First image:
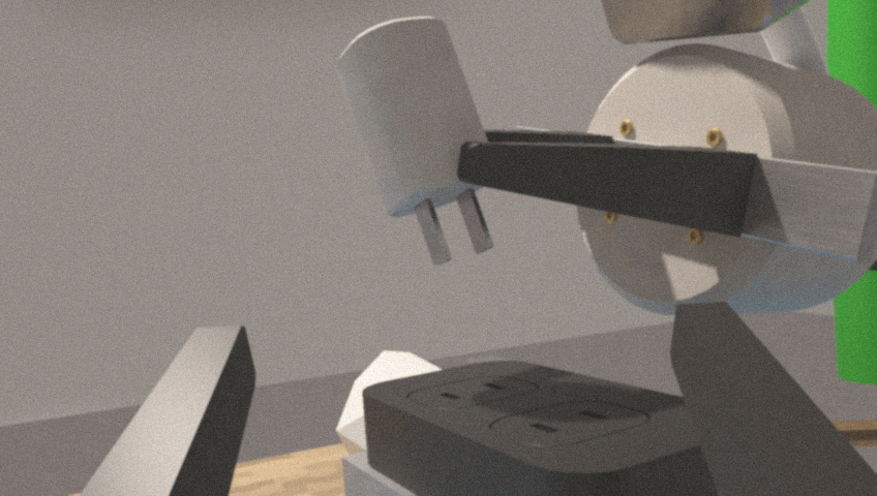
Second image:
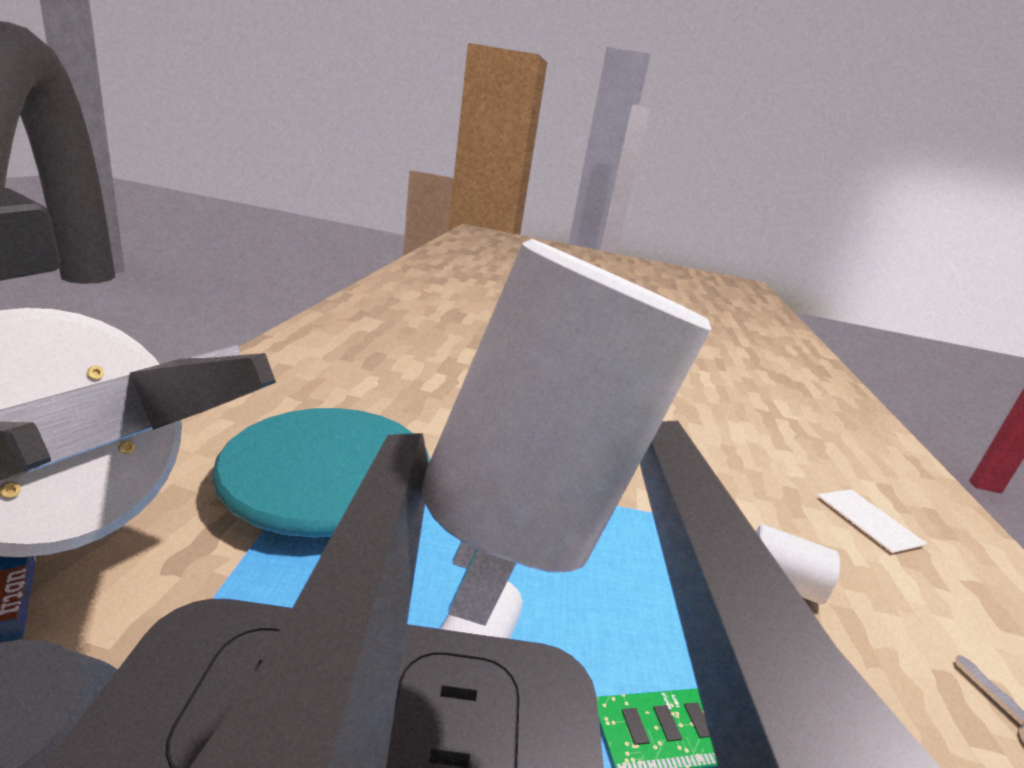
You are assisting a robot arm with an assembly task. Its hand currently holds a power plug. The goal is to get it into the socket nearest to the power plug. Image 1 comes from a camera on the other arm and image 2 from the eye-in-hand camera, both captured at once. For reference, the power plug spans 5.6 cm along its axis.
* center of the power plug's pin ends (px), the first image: [464, 257]
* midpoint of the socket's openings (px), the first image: [472, 391]
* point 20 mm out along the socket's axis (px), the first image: [466, 310]
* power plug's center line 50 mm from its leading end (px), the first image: [397, 67]
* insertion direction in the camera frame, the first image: [0.08, 1.00, 0.05]
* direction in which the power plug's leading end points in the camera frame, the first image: [0.33, 0.94, -0.09]
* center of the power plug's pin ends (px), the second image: [467, 591]
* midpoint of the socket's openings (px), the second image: [454, 724]
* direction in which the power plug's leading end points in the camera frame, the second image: [-0.40, 0.88, 0.25]
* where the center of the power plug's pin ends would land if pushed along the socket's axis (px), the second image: [446, 721]
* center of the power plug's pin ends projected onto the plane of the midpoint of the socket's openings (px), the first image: [475, 392]

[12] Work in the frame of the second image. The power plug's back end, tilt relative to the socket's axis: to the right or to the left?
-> right

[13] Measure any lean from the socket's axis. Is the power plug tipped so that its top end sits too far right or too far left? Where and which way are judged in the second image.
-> right

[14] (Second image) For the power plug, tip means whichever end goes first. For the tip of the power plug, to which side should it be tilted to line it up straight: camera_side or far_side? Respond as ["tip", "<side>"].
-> ["tip", "far_side"]

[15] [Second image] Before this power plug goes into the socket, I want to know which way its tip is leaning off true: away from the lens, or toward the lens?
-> Toward the lens

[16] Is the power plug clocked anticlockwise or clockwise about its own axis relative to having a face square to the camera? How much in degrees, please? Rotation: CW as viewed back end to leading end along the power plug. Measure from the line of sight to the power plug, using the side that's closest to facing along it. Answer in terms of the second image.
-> anticlockwise, 14.7°

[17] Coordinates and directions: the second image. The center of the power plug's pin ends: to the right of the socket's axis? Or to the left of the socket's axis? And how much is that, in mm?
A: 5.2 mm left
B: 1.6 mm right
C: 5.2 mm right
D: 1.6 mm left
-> D

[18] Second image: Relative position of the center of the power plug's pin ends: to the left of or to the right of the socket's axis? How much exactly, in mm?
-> left, 1.6 mm

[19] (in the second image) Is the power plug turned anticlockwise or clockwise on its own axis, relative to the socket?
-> anticlockwise

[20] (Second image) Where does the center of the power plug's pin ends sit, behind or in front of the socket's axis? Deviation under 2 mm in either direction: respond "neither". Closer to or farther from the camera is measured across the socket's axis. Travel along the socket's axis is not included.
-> neither

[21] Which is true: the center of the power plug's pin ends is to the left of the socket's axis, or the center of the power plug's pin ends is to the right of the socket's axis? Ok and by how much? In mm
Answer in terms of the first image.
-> right, 0.6 mm

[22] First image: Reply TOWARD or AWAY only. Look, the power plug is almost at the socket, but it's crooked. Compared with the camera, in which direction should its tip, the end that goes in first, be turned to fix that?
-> AWAY
